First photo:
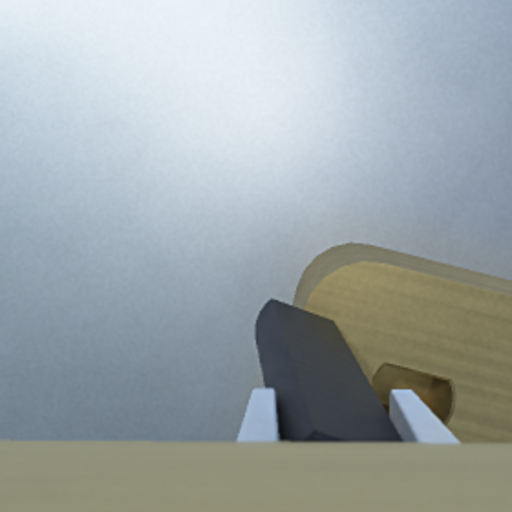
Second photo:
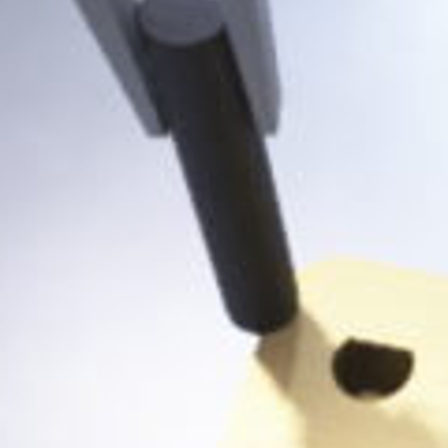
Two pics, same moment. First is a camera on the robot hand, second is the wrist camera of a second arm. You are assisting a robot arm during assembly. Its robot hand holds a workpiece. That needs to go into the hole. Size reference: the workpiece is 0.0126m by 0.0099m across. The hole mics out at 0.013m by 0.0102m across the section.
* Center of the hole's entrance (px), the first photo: (412, 397)
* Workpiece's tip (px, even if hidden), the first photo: (294, 330)
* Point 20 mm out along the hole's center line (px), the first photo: (431, 433)
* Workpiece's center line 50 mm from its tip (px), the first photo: (327, 415)
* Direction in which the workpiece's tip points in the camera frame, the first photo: [-0.04, 0.06, 1.00]
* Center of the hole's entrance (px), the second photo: (373, 364)
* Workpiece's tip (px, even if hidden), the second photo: (263, 304)
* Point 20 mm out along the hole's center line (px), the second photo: (358, 303)
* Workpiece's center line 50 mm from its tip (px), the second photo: (215, 125)
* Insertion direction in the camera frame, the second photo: [-0.02, 0.52, 0.85]
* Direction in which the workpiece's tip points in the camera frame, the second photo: [-0.05, 0.53, 0.85]
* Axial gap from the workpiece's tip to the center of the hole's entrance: 2.0 mm
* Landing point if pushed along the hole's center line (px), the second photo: (265, 310)
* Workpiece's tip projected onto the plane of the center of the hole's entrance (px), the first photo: (294, 328)

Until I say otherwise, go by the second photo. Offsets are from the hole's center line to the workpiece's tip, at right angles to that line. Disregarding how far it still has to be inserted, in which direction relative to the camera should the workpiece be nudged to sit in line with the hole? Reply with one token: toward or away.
toward

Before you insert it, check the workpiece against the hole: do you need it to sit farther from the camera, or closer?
Closer

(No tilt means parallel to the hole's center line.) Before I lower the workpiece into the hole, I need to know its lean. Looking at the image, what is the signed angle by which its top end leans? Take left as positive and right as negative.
-2°

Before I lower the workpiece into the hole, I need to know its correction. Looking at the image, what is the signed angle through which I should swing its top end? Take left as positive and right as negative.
2°

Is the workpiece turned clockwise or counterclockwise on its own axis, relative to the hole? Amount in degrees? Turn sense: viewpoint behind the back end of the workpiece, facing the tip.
Clockwise, 6°

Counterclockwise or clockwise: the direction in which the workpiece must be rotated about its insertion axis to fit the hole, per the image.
counterclockwise
